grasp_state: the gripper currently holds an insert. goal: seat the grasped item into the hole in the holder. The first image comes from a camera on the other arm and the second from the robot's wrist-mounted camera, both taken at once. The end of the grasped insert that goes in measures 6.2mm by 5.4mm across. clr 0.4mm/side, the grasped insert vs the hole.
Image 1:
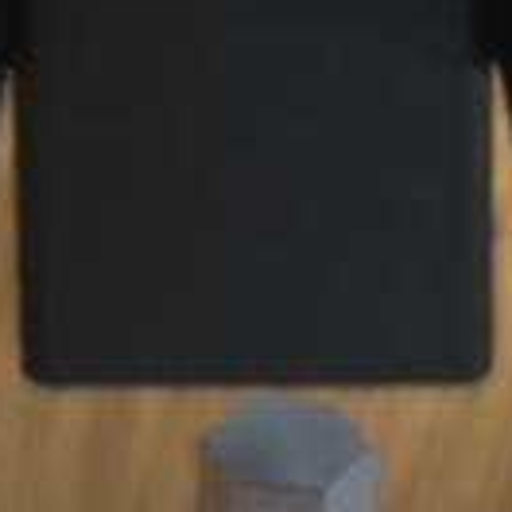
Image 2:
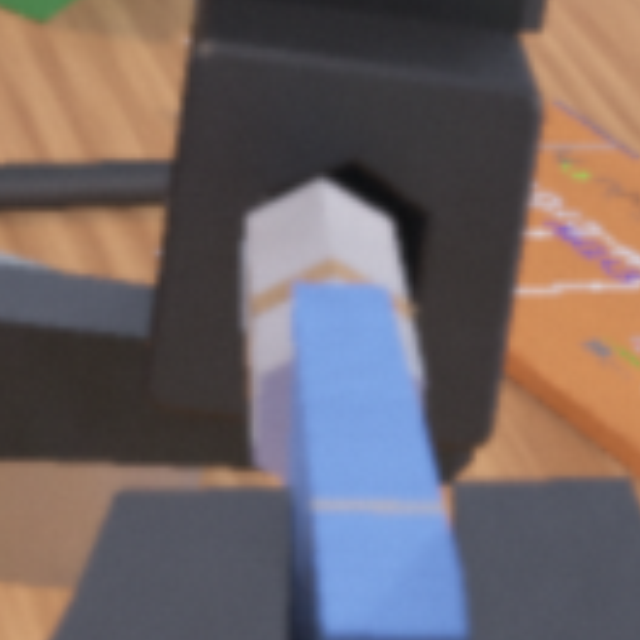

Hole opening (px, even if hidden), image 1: (255,285)
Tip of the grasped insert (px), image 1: (286,440)
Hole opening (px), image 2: (342,251)
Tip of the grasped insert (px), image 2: (316,255)
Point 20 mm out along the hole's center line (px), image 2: (352,400)
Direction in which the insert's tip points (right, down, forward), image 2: [-0.03, -0.25, 0.97]
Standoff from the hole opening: 5 mm
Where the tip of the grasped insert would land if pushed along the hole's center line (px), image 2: (314,223)
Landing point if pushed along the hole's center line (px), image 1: (285,302)
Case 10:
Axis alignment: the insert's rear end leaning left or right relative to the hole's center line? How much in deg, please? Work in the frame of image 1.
Left, 2.5°
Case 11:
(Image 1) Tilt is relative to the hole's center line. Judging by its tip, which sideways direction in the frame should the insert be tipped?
Left
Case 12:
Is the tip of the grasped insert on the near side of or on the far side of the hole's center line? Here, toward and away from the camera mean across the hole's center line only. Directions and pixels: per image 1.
Near side
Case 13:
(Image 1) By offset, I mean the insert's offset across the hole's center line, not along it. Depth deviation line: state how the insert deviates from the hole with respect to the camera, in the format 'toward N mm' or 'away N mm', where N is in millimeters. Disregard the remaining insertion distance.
toward 1 mm
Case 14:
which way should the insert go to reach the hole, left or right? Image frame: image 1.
left
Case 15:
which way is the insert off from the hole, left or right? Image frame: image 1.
right
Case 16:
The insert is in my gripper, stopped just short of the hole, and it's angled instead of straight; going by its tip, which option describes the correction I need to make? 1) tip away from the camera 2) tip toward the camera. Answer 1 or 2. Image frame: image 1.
1
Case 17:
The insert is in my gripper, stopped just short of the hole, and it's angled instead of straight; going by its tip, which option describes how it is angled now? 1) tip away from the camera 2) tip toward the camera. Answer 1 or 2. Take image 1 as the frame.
2
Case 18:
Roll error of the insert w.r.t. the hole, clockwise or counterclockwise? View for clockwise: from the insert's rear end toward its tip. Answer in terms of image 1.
Counterclockwise
